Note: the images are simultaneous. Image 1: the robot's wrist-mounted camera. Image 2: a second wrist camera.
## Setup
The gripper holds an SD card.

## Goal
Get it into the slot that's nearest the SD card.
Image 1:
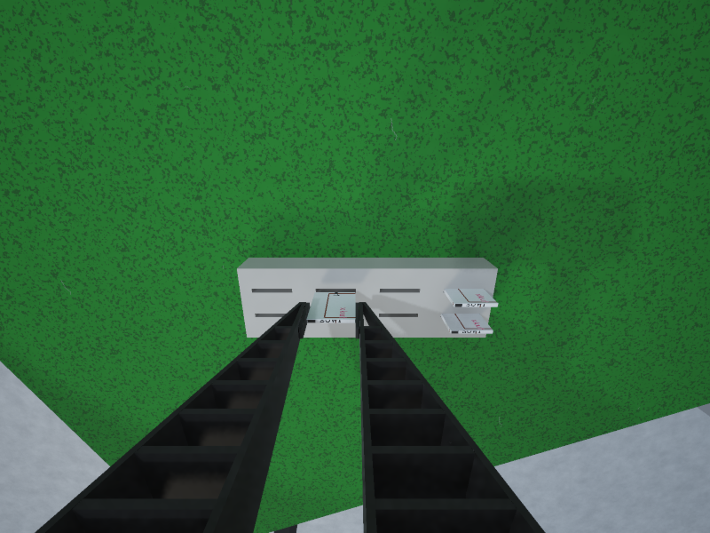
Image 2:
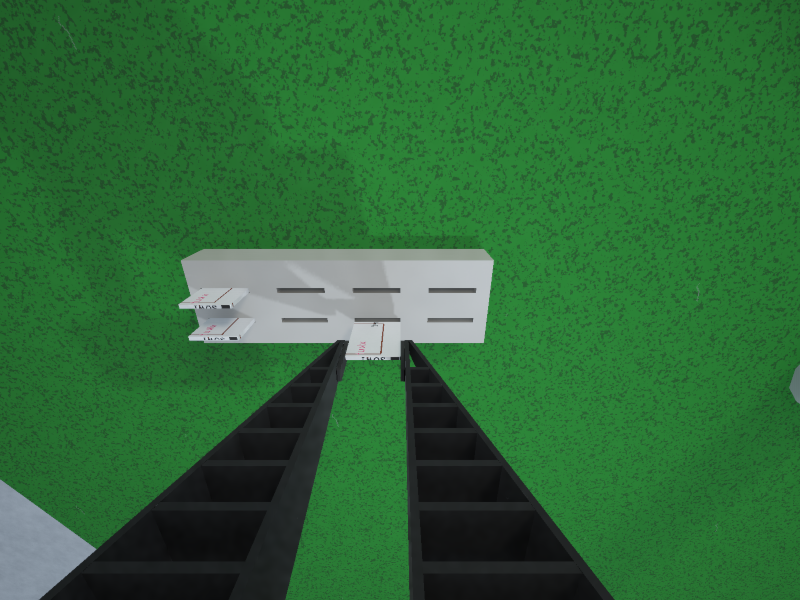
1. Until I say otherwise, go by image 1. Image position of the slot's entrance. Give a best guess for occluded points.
[335, 290]
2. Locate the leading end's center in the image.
[335, 293]
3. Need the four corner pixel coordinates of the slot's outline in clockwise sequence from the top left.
[315, 288], [356, 288], [356, 292], [315, 292]
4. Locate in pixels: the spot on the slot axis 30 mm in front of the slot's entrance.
[332, 315]
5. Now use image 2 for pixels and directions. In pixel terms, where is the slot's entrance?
[377, 320]
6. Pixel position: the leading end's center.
[377, 323]
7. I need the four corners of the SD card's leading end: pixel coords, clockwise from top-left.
[354, 321], [400, 321], [400, 325], [354, 325]
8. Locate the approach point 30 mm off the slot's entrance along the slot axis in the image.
[373, 350]
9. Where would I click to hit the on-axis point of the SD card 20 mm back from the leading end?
[374, 343]
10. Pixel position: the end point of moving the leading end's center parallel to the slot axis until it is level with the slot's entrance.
[377, 319]
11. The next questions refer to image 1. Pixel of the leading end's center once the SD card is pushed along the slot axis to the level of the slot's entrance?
[335, 290]
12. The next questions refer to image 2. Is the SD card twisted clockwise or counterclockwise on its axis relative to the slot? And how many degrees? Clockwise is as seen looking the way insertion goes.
0.0°
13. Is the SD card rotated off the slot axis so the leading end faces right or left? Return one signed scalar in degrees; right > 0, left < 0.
0.1
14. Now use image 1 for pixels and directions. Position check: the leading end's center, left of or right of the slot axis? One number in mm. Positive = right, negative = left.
-0.2
